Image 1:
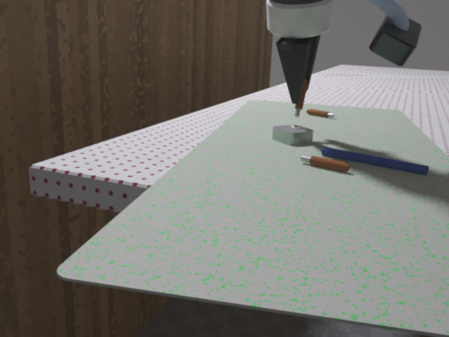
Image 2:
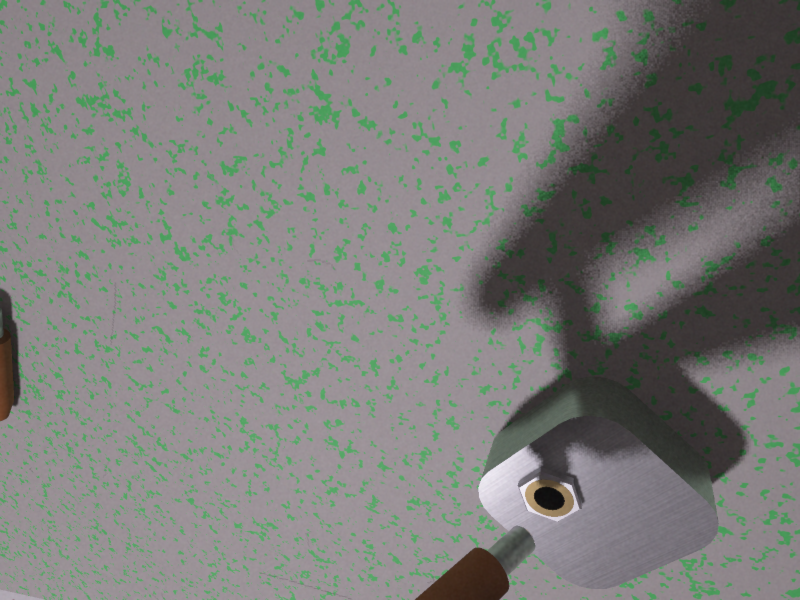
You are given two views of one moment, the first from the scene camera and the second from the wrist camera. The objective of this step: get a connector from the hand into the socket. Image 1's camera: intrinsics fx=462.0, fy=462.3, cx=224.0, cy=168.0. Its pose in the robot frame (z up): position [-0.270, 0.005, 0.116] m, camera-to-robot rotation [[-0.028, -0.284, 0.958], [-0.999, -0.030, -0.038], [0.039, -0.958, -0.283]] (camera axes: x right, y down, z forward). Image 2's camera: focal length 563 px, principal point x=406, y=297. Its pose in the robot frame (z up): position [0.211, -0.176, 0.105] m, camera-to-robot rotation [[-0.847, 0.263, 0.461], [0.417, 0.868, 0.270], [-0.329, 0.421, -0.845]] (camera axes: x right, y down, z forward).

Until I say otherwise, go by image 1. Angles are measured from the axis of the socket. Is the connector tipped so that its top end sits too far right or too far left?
right
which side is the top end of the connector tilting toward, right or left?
right
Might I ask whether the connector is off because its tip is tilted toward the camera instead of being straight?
Yes
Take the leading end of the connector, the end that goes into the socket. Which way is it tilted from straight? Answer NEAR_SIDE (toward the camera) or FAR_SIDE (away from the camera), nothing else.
NEAR_SIDE
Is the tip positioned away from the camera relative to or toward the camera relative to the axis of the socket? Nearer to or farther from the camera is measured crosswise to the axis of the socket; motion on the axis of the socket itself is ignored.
away
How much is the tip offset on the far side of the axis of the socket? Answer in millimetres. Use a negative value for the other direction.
3.5
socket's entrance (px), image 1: x=296, y=126
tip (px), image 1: x=296, y=117
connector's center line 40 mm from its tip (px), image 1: x=303, y=85
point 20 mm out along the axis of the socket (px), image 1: x=298, y=108
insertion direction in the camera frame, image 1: [-0.04, 0.96, 0.28]
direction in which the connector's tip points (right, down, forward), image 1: [-0.22, 0.96, -0.17]
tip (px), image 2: x=526, y=536
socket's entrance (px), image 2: x=549, y=498
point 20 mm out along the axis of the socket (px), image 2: x=536, y=581
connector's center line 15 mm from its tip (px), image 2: x=474, y=584
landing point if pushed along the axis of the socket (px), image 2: x=532, y=500
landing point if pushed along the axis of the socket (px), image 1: x=296, y=125
